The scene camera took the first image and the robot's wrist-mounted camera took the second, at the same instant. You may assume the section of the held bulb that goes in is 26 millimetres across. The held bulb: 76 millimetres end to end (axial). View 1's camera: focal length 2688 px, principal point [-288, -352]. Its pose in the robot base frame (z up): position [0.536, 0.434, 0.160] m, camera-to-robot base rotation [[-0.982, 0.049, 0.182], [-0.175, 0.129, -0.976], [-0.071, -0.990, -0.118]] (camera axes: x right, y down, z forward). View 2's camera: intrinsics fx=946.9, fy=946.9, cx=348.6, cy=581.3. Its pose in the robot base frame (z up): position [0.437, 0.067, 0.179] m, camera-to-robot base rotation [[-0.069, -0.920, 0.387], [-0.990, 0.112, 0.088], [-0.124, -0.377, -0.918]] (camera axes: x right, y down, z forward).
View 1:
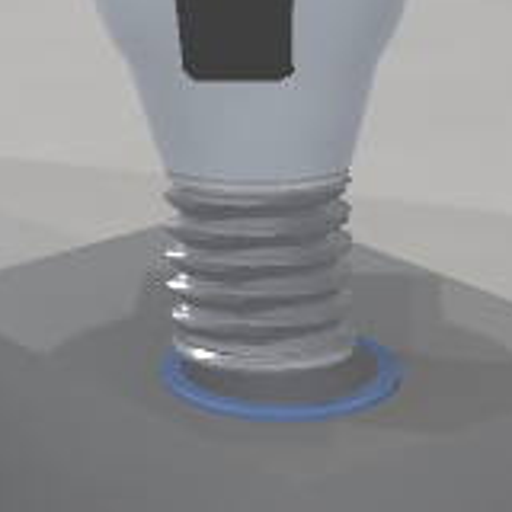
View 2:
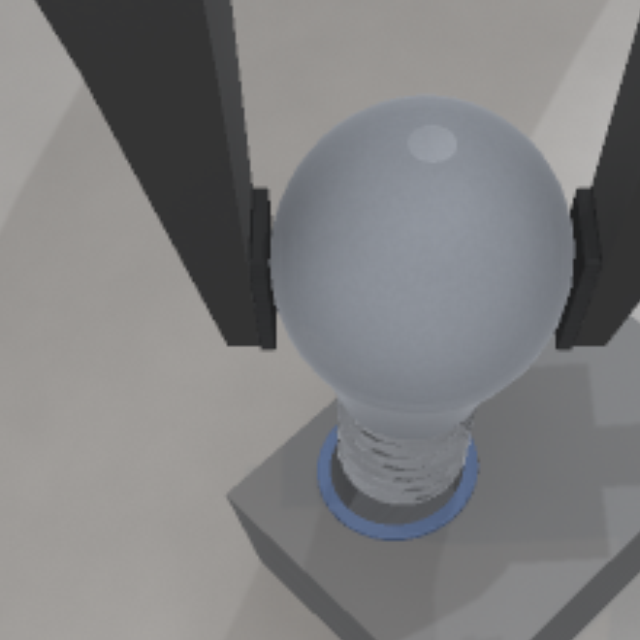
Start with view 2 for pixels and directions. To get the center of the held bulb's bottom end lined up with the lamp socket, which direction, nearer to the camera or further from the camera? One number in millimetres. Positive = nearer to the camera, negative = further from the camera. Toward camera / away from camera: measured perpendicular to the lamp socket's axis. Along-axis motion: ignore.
+2
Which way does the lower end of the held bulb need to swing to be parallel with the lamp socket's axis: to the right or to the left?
right
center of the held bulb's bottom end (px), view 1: [263, 350]
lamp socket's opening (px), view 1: [279, 364]
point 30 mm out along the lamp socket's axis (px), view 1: [268, 154]
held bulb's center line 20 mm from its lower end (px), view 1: [257, 205]
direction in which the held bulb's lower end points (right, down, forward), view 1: [0.04, 1.00, 0.00]
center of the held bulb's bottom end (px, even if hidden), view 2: [401, 451]
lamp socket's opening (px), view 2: [396, 464]
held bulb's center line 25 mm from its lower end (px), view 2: [408, 378]
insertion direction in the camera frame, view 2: [0.12, 0.38, 0.92]
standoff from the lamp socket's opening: 2 mm
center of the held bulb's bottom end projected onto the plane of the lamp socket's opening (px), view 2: [401, 455]
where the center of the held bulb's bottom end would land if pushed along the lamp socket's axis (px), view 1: [264, 361]
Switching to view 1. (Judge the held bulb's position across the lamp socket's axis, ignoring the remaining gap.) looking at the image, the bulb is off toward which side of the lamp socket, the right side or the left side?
the left side
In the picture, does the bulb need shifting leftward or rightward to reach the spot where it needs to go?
It needs shifting rightward.
